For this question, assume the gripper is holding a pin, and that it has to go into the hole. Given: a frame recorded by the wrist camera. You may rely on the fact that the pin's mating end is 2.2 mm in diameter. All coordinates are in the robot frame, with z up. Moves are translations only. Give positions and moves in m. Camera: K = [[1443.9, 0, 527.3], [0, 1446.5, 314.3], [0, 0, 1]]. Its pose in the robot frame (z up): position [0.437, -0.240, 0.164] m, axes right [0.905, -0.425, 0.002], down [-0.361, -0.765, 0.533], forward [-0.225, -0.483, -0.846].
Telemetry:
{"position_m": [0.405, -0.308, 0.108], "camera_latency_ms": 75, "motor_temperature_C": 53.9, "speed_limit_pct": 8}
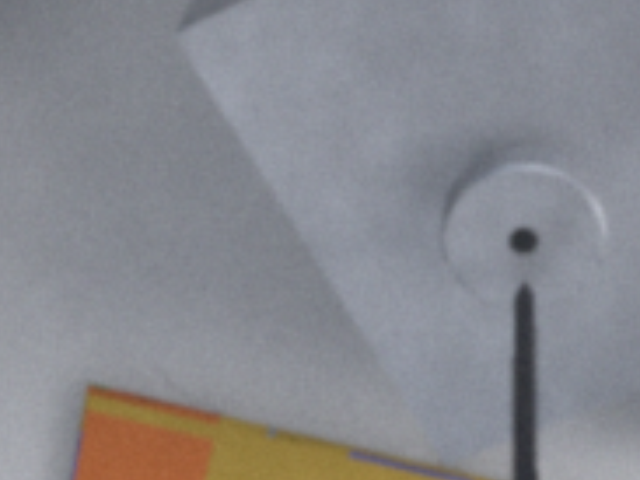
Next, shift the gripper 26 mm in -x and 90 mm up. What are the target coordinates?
[0.379, -0.308, 0.198]
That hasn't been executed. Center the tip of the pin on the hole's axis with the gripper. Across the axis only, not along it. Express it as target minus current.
[0.002, 0.004, 0.000]
